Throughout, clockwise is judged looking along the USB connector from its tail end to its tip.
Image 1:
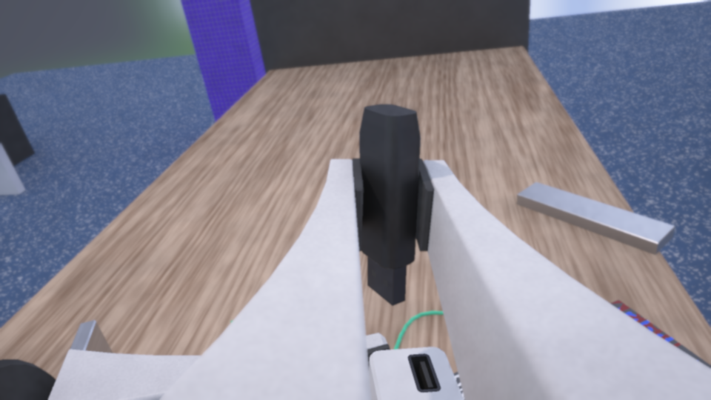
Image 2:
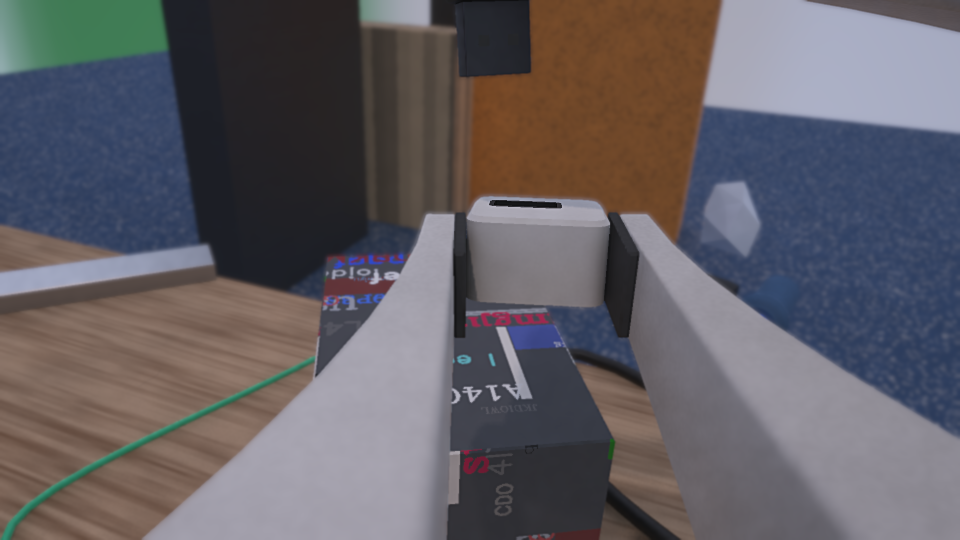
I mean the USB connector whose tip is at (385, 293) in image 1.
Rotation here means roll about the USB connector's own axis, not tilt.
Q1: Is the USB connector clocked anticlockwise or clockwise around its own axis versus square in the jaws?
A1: anticlockwise
